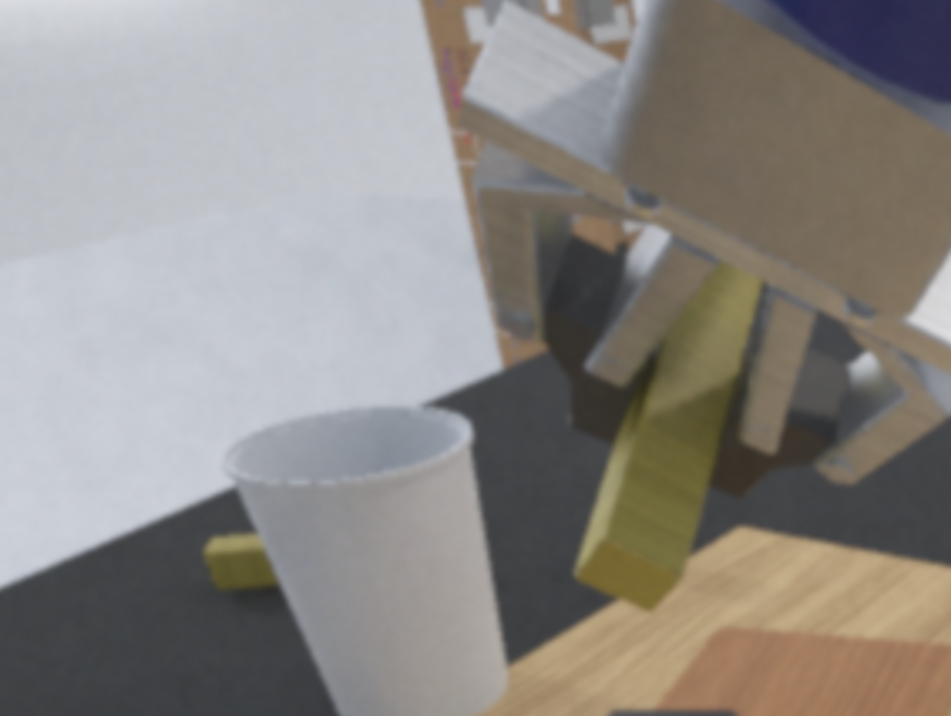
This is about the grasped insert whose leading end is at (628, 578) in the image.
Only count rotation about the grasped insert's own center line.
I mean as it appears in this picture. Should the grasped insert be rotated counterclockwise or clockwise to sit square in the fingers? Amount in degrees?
7.7° counterclockwise
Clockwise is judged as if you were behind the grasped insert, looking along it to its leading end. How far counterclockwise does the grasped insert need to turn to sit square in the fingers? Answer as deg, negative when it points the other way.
-7.7
